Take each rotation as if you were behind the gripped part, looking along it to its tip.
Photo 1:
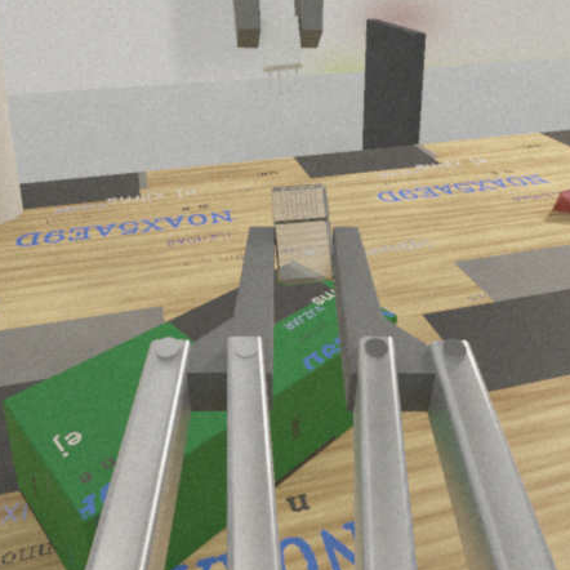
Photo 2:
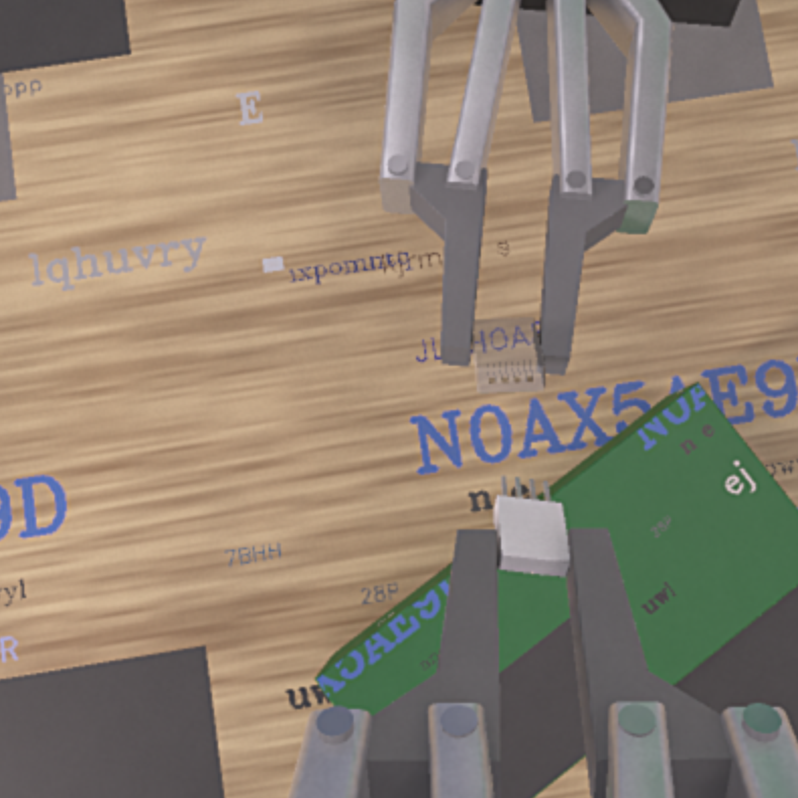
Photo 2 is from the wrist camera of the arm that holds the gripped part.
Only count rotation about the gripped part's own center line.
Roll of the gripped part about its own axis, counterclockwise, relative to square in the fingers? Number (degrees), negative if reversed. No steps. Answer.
-11
